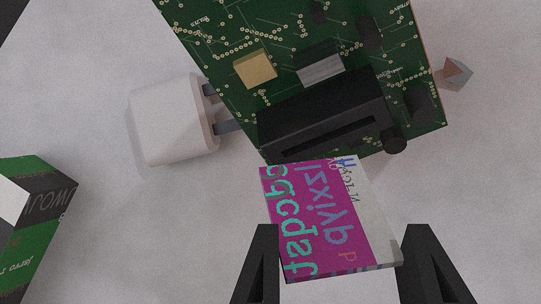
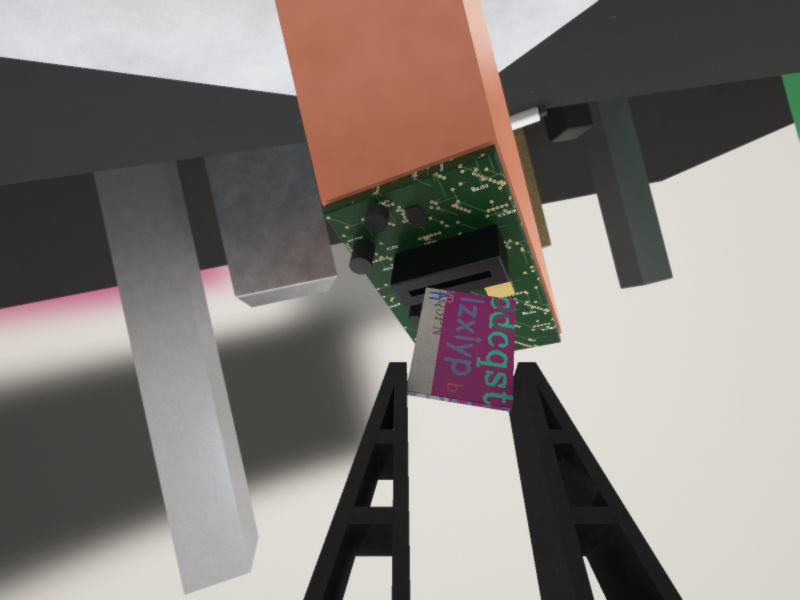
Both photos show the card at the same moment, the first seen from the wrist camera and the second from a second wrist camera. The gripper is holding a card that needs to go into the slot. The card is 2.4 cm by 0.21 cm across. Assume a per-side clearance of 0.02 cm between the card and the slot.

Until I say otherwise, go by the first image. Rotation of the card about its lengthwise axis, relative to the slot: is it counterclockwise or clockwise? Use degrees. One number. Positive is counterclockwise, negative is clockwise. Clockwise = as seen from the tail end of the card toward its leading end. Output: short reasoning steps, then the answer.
Across its leading end, its midline runs from (258, 170) to (356, 157)
Matched to the slot, that would run from (263, 184) to (353, 141)
So it's rolled about 25° clockwise
Answer: -25
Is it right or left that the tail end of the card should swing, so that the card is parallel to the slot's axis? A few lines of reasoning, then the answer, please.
Leading end at (308, 163)
30 mm back along its center line: (343, 263)
If it were straight, that would be at (329, 269)
The difference has a component of 14.8 px right
At about 5.04 px/mm, that's 14.8 / 5.04 = 2.9 mm
Its tail end leans asin(2.9 / 30) = 6° that way, so its leading end points left
Answer: Left
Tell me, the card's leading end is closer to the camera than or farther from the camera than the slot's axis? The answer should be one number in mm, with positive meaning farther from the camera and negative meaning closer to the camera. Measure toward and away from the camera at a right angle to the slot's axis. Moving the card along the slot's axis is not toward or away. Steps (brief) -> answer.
The first image: leading end at (308, 163), slot at (327, 136)
The second image: leading end at (470, 295), slot at (448, 284)
Let g be the gap along the axis, d the offset away from the first image's camera, and s the offset to the right in the first image
s ≈ -6.0 mm
In the first image it looks 5.1 mm out along the axis: 0.69 g + 0.73 d + 0.02 s = 5.1
In the second image it looks 2.9 mm out along the axis: 0.72 g - 0.69 d + 0.11 s = 2.9
Solving: g = 6.2 mm, d = 1.3 mm
Answer: 1.3
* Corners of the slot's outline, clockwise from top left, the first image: (280, 151), (373, 114), (376, 121), (284, 158)
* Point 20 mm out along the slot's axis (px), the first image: (342, 197)
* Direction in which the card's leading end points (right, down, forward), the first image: [-0.18, -0.65, 0.74]
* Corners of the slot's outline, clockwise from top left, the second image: (408, 291), (489, 270), (492, 276), (411, 296)
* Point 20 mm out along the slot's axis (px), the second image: (447, 340)
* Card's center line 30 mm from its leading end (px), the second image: (458, 393)
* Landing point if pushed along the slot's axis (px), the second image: (469, 279)
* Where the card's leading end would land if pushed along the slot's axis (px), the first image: (304, 145)
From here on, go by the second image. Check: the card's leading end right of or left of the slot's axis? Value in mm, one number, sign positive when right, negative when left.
5.8
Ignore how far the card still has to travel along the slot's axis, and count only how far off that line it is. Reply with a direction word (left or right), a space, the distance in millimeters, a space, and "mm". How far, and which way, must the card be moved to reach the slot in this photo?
left 5.8 mm
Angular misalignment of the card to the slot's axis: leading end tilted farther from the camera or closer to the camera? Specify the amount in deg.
Closer, 2 deg
